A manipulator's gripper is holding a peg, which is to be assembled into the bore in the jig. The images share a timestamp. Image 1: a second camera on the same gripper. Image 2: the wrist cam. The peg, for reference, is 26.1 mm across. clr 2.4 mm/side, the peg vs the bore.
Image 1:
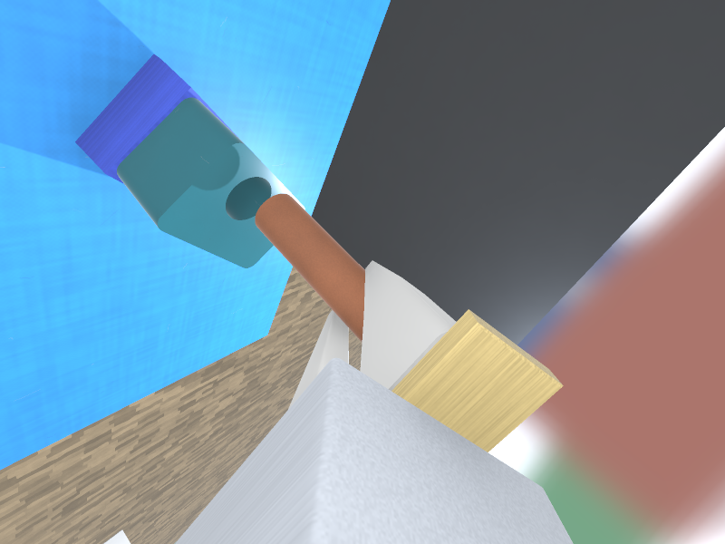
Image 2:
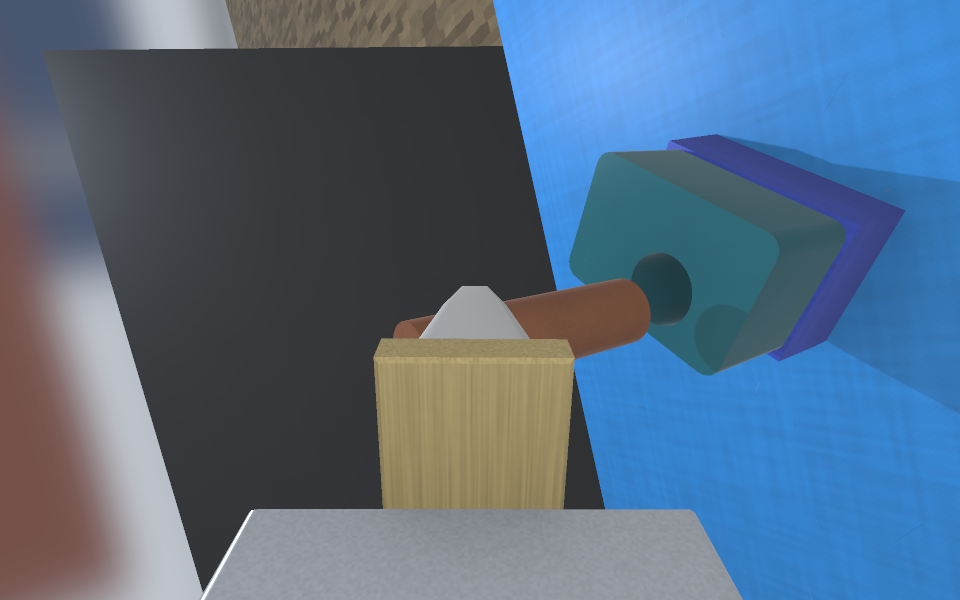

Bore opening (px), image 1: (249, 199)
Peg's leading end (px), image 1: (274, 212)
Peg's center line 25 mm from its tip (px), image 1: (301, 240)
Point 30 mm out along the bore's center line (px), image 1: (279, 230)
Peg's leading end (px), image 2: (624, 310)
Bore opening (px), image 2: (659, 289)
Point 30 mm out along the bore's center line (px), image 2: (608, 301)
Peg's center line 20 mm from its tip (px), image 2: (587, 319)
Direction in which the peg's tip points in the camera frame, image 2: [0.83, -0.17, 0.53]
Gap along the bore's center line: 20.3 mm
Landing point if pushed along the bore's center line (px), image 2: (657, 302)
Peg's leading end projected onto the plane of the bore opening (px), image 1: (254, 191)

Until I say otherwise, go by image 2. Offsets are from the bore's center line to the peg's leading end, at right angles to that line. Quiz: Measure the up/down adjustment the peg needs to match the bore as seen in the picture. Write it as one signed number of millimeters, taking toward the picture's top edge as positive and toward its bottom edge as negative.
+4.9 mm

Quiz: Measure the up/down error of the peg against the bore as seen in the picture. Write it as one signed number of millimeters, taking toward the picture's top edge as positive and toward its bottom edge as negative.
-4.9 mm

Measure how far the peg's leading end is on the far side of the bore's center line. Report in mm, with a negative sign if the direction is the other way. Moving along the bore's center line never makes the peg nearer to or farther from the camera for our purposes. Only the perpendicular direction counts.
2.7

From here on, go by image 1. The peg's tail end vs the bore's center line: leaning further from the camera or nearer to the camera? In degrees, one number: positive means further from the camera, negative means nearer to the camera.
0
